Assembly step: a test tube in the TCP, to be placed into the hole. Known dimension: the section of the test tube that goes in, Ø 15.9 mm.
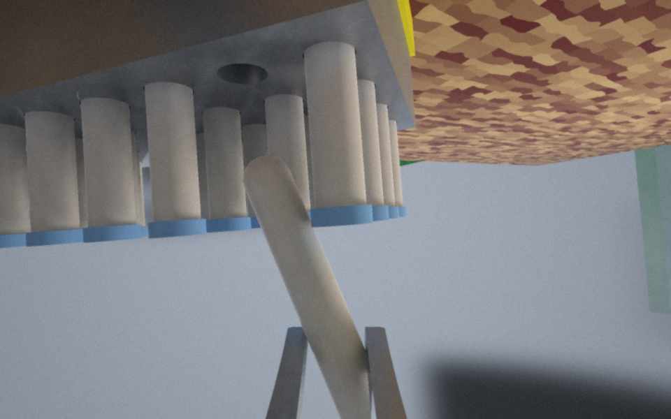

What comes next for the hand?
Swing the test tube's rear end 18.1 degrees to the left and 4.8 degrees away from the viewer, pivoting on its tip. Shift the test tube 3.2 mm to the left and 2.8 mm away from the viewer. Then slide it straight in.
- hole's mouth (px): (243, 74)
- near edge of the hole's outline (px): (241, 63)
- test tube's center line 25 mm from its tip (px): (287, 227)
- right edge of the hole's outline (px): (268, 74)
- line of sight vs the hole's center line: 67.1 degrees
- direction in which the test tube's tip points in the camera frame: [-0.39, -0.92, 0.03]
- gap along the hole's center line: 29.3 mm
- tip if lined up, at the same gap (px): (248, 160)
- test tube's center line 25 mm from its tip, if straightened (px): (263, 233)
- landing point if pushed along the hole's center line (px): (252, 71)
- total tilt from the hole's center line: 18.7 degrees
